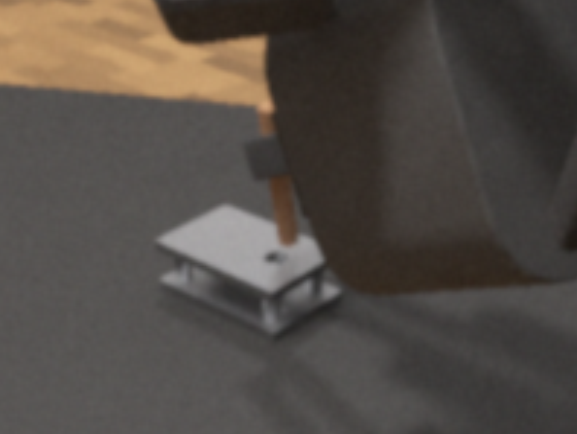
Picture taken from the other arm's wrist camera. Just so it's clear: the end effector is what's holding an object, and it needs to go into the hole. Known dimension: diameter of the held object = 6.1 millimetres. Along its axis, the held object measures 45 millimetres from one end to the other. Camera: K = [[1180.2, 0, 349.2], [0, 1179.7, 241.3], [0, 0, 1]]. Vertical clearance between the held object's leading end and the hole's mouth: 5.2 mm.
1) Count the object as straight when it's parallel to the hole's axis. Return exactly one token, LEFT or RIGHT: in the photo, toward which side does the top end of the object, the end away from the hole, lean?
LEFT
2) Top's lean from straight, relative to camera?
4° toward the camera.
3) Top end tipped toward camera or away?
toward
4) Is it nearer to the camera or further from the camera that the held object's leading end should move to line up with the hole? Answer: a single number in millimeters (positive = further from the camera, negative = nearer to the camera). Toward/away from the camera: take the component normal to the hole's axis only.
+0.7
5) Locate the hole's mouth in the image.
[276, 257]
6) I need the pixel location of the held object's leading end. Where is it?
[289, 242]
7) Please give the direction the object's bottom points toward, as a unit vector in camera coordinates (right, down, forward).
[0.10, 0.83, 0.56]
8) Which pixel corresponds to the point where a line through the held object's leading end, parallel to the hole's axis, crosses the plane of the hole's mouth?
[290, 258]
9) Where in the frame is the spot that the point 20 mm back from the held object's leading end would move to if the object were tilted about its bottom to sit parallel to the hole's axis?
[286, 180]
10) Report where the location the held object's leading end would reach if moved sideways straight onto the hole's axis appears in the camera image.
[275, 241]
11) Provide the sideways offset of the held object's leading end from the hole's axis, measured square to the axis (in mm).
4.0 mm
